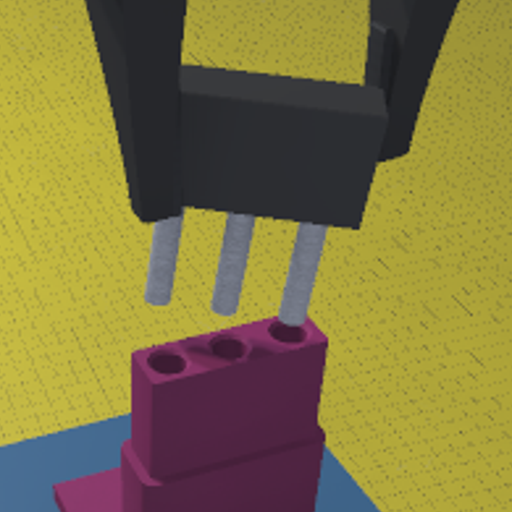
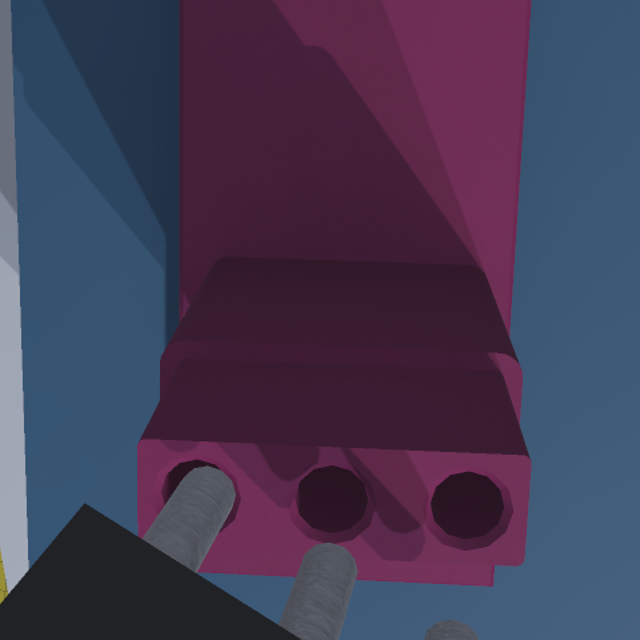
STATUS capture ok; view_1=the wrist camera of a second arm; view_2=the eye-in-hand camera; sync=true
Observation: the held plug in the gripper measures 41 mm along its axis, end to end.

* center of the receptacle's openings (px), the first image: (230, 345)
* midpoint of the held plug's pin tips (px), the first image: (223, 308)
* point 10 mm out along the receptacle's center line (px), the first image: (233, 300)
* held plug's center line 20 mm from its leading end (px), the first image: (243, 208)
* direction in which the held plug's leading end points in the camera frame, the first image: [-0.05, 0.79, 0.61]
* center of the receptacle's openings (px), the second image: (331, 502)
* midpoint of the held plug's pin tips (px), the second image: (329, 568)
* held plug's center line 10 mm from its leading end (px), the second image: (309, 631)
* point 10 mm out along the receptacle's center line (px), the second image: (326, 556)
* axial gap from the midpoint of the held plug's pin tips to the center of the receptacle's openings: 6 mm
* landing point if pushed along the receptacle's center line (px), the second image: (332, 534)
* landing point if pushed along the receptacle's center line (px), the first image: (222, 337)

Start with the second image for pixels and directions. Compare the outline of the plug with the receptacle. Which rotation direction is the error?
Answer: Clockwise

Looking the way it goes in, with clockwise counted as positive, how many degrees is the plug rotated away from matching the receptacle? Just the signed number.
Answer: +29

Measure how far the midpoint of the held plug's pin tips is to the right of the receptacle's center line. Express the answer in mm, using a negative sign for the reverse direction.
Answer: 0

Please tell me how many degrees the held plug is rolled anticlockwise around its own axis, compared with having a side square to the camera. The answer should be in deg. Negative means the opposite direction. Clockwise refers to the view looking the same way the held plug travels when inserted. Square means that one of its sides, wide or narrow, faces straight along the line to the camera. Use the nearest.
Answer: -14

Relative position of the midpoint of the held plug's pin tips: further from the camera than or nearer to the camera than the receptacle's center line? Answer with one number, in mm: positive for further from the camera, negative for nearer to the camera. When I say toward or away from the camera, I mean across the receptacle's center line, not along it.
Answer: 3

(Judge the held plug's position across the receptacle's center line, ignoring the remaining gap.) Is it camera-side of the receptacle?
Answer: No.

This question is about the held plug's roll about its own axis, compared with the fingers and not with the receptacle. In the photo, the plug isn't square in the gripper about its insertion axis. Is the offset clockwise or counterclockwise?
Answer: Clockwise

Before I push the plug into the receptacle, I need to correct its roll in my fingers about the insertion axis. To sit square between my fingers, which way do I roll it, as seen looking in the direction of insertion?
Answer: Counterclockwise

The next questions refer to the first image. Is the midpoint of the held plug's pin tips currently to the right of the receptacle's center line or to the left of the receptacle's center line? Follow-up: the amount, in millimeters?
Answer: left, 2 mm

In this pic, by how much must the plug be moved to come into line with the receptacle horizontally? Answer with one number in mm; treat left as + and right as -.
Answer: -2 mm

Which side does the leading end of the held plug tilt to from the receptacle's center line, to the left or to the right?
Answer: left

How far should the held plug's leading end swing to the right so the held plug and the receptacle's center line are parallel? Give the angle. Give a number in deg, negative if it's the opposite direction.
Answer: 6

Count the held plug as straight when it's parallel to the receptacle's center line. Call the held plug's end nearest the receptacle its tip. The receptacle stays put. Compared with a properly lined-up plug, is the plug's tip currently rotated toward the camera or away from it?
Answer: The tip is rotated 3° toward the camera.

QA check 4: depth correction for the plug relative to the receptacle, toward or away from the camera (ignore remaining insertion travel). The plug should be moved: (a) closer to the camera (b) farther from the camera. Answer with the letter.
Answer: a

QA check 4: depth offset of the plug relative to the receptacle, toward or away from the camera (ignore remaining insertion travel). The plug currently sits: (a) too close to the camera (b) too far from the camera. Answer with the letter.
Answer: b
